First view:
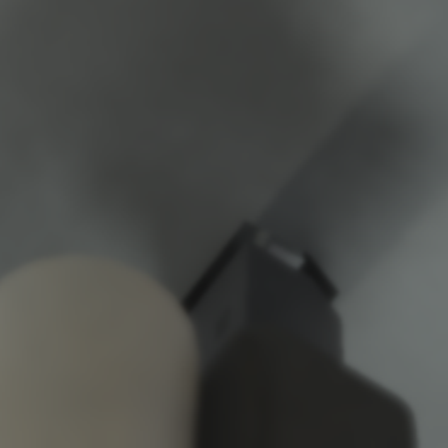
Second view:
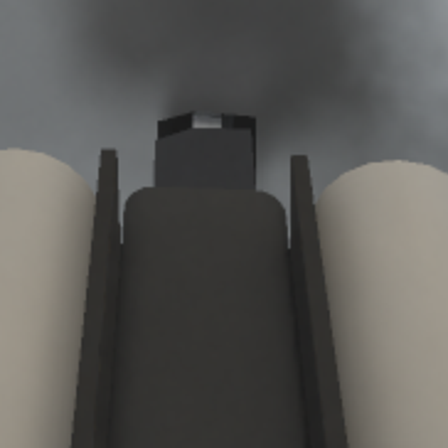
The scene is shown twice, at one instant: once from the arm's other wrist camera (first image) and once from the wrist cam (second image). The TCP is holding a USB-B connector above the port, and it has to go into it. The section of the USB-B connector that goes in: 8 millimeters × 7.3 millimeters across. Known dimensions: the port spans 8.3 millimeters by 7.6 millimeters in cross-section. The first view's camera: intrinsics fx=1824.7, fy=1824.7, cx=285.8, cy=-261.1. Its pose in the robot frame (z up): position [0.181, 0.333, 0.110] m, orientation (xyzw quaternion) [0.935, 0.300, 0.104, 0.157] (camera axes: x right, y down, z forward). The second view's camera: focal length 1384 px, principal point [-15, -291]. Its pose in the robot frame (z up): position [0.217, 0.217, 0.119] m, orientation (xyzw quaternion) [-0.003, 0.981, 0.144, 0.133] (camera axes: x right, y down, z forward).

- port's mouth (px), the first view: [258, 300]
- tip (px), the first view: [261, 319]
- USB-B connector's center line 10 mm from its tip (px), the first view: [258, 433]
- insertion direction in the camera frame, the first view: [-0.10, -0.36, 0.93]
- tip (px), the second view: [203, 171]
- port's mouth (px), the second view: [206, 158]
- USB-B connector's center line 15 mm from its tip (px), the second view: [205, 305]
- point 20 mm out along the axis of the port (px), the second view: [171, 336]
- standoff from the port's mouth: 1.7 mm
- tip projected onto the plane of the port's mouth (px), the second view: [205, 158]
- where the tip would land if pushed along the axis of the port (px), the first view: [258, 300]
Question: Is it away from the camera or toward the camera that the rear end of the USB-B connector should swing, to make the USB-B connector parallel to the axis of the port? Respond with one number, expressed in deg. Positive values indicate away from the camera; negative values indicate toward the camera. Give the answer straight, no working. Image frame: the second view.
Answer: 1
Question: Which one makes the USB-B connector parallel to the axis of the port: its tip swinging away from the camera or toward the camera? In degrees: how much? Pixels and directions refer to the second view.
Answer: 1° toward
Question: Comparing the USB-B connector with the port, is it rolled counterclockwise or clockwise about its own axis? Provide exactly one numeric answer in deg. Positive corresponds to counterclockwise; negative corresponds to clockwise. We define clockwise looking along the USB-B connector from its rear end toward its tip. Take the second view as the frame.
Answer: 0
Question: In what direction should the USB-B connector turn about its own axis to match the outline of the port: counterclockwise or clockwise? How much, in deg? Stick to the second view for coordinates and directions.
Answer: 0°
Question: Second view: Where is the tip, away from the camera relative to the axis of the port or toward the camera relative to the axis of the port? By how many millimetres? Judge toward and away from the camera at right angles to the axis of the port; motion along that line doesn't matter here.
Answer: 0.0 mm
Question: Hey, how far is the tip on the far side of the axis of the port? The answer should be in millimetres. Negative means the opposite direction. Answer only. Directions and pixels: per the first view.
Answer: 0.0
